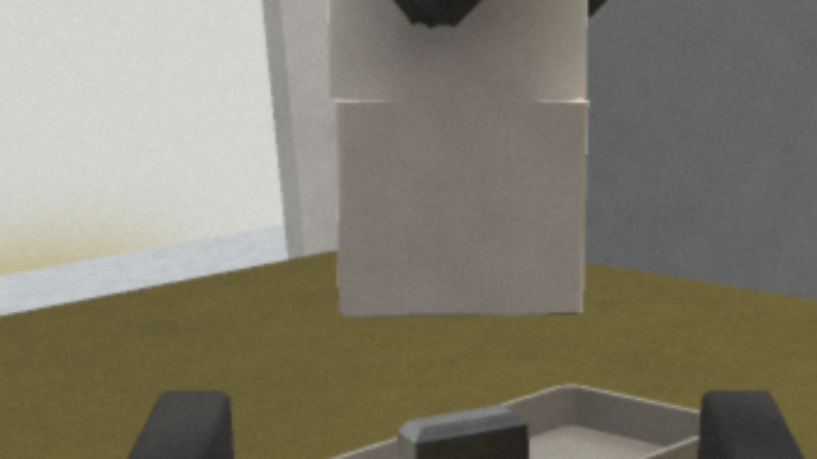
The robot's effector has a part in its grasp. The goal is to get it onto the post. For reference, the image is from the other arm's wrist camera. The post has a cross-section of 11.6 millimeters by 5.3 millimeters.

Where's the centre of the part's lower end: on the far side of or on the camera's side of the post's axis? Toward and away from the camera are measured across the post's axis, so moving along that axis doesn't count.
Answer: Far side
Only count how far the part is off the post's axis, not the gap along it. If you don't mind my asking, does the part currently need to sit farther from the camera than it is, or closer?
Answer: closer
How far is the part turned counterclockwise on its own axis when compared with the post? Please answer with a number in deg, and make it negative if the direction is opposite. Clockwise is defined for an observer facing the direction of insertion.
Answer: -18
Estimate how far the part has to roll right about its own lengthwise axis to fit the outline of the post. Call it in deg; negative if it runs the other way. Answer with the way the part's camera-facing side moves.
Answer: 18
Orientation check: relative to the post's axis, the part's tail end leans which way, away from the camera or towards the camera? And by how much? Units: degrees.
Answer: Away, 1°
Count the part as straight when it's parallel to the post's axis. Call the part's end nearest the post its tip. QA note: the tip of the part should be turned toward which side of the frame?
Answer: Right
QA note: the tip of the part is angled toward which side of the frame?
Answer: Left
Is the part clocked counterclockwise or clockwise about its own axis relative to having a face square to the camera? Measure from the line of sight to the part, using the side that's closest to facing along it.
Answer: Counterclockwise
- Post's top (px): (461, 415)
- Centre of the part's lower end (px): (456, 299)
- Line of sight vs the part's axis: 79°
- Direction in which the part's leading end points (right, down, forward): [0.00, 0.96, 0.28]
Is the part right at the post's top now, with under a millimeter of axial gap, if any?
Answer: No
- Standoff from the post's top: 10.3 mm
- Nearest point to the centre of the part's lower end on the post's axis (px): (454, 312)
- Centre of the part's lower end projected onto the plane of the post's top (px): (463, 399)
